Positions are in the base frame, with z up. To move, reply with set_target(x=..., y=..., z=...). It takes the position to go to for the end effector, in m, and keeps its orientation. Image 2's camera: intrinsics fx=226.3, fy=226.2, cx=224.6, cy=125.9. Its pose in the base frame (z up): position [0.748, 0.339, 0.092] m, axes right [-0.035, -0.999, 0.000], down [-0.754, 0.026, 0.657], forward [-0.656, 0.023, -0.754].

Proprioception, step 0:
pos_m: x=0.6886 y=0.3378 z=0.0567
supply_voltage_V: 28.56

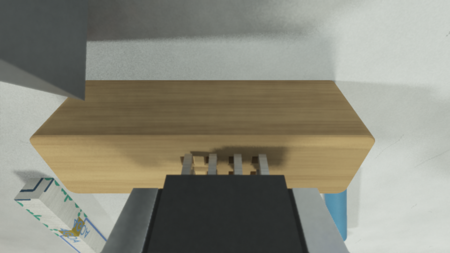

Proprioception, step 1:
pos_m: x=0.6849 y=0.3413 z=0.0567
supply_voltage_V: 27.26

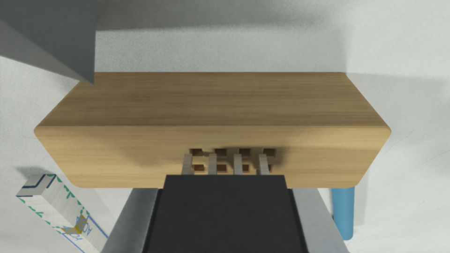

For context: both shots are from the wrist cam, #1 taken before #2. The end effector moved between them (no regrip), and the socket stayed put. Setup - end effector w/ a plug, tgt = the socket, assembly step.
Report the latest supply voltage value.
27.26 V
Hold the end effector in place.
set_target(x=0.6849, y=0.3413, z=0.0567)
